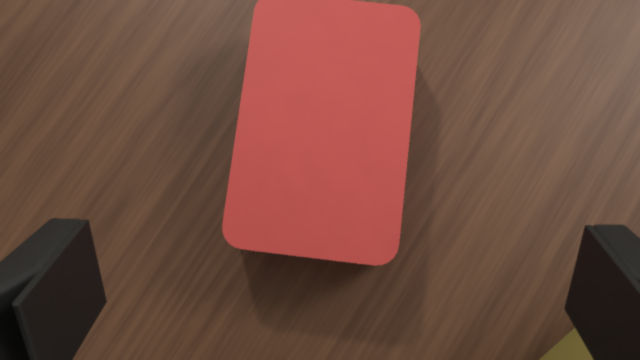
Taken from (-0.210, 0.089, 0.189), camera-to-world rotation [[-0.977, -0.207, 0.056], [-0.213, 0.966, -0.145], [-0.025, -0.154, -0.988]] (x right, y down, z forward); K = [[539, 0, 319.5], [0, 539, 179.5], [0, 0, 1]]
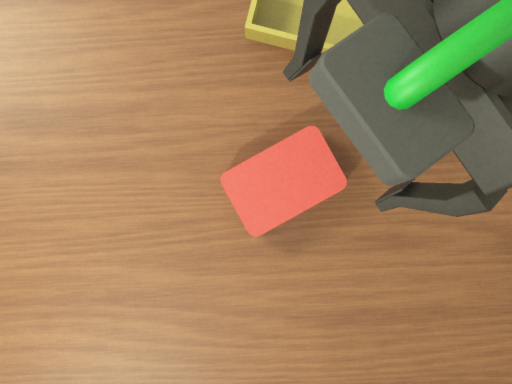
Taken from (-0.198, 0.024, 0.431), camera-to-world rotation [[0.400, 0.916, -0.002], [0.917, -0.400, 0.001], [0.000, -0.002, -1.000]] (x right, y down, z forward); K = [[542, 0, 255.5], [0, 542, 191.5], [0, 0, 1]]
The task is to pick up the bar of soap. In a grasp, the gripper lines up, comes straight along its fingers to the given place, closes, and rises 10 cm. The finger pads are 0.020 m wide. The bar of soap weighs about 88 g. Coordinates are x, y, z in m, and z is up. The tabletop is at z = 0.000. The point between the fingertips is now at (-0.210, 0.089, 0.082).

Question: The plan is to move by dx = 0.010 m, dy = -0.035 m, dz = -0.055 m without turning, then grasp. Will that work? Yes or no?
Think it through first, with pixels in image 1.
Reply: Open fingertips: (176, 142) and (479, 145)
Their height above the table: 0.027 m
Way in: clear.
The fingers overlap it by 0.004 m from their tips.
Width at the pads: 0.054 m
Once gripped, the pads press on it about 5° from head-on.
Weight: about 88 g
Center of mass: (324, 132)
The pads can hold that.
Answer: Yes
